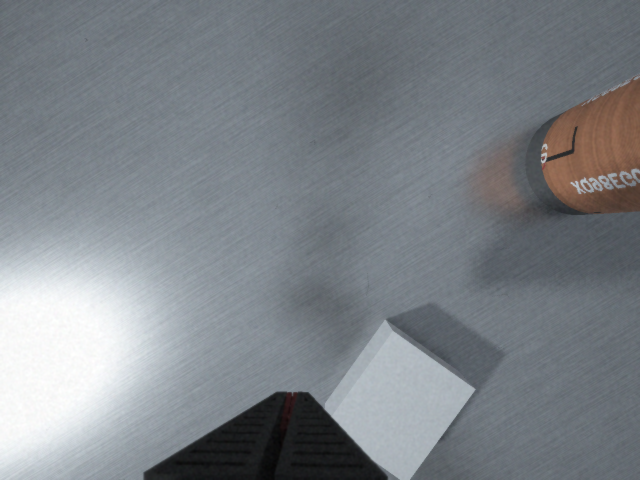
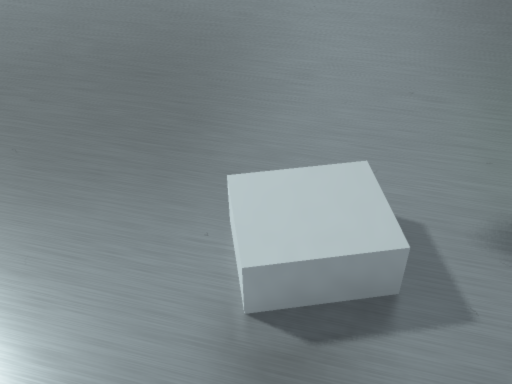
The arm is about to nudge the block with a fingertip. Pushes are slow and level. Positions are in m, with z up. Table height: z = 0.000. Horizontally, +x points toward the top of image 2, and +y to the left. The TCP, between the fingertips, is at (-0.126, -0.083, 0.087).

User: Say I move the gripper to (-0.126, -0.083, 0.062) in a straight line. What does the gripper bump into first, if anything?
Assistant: Nothing
